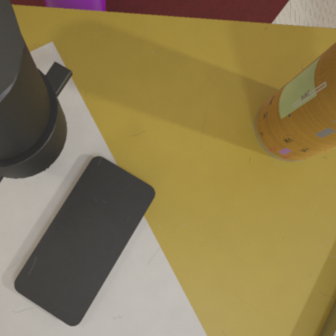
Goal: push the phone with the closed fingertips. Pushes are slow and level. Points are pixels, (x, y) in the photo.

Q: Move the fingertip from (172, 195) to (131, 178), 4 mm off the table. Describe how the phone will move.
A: It slides, and turns counterclockwise by about 20° (seen from above).
